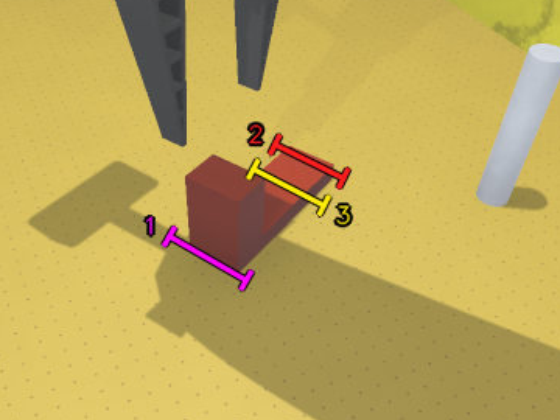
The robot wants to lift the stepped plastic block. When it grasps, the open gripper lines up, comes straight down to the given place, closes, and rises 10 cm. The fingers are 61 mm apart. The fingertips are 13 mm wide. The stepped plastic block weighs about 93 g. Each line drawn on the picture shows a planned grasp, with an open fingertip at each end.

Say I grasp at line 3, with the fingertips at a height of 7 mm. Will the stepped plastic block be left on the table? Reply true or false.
false
